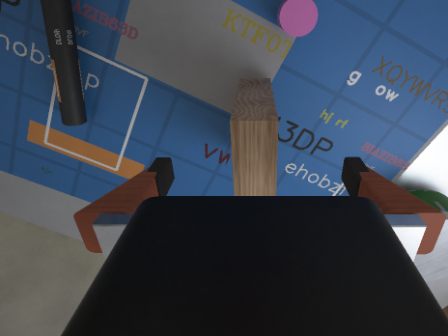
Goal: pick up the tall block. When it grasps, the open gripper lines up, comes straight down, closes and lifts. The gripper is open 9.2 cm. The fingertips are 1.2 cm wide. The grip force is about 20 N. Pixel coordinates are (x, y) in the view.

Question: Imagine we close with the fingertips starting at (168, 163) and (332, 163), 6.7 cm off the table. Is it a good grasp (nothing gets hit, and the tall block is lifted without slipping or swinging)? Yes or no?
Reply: Yes
